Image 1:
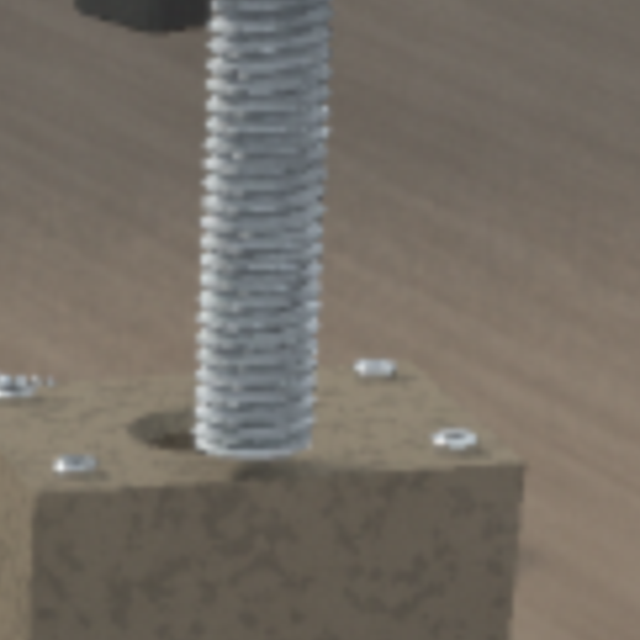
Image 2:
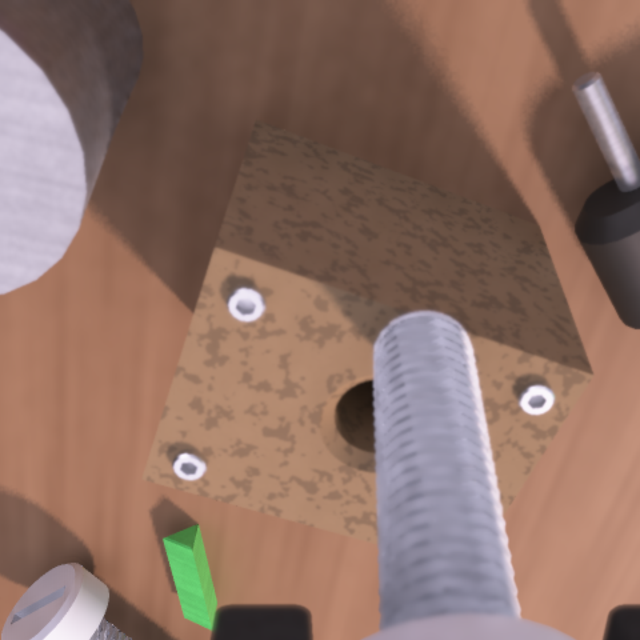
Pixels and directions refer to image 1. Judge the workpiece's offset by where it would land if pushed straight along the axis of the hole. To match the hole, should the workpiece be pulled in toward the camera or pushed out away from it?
Pushed out
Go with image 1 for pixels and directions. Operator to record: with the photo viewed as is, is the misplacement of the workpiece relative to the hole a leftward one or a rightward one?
Rightward
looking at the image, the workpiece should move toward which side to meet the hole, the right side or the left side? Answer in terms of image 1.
the left side
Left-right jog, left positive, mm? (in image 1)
4.6 mm
